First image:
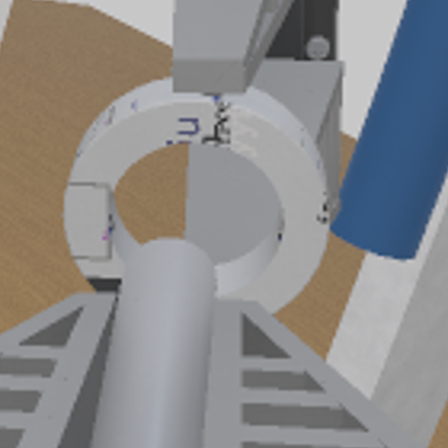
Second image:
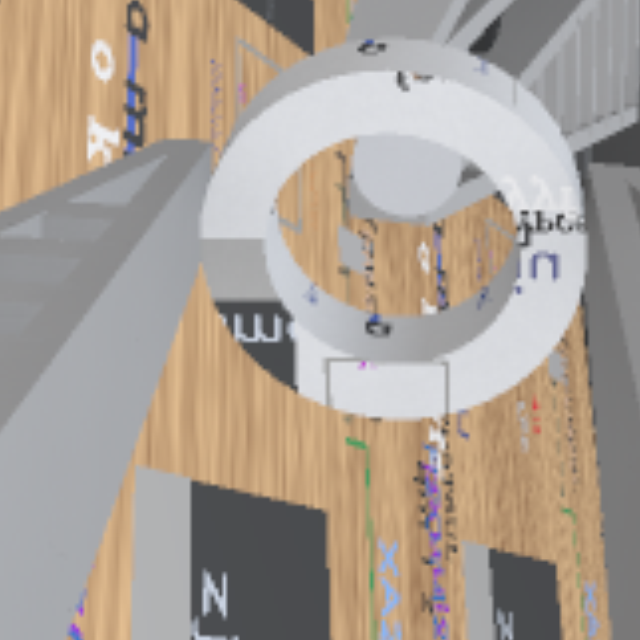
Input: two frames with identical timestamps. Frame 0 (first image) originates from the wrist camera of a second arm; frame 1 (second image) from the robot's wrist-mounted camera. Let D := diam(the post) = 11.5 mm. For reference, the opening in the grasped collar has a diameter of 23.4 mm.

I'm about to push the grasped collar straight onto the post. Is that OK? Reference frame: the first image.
Yes. It's lined up and straight, so guide it straight on.
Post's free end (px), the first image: (169, 279)
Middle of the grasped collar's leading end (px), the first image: (195, 222)
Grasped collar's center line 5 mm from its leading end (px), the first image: (196, 204)
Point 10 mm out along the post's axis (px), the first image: (174, 239)
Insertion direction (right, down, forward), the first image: [-0.09, 0.41, -0.91]
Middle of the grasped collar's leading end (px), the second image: (397, 209)
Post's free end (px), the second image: (406, 166)
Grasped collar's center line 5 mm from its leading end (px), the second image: (393, 233)
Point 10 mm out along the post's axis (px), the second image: (399, 210)
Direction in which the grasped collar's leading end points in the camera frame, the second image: [0.09, -0.29, 0.95]
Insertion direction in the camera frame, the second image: [0.09, -0.29, 0.95]
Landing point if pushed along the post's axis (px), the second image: (406, 145)
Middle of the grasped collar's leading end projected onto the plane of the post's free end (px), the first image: (189, 279)
